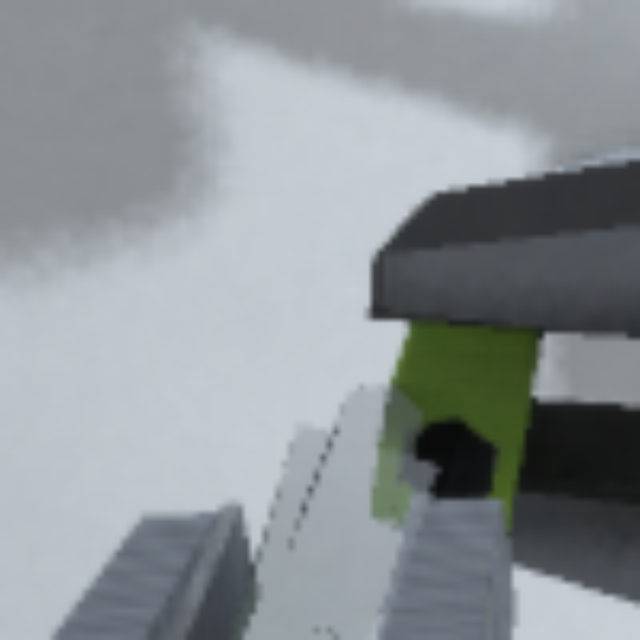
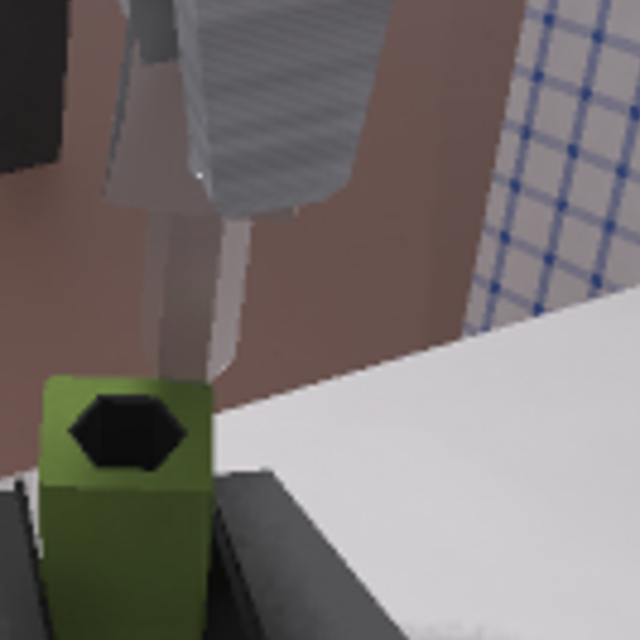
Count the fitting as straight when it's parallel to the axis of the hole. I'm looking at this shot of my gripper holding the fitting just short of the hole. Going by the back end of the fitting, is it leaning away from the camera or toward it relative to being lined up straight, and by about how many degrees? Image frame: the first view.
Toward the camera, 2°
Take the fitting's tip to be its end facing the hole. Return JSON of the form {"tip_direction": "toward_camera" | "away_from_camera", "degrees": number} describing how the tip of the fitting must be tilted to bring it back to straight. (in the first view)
{"tip_direction": "toward_camera", "degrees": 2}
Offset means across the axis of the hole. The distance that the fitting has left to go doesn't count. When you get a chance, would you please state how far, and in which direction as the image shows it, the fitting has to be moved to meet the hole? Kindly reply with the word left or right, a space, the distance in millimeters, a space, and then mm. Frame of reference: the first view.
right 4.9 mm
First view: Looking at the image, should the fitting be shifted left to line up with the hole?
No
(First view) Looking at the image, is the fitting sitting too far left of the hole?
Yes
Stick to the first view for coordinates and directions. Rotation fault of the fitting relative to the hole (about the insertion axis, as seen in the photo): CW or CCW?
CW
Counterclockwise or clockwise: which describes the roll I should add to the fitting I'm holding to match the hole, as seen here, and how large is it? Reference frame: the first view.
Counterclockwise, 7°.
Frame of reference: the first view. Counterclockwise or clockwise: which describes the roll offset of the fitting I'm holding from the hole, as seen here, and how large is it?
Clockwise, 7°.
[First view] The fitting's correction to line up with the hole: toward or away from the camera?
Away
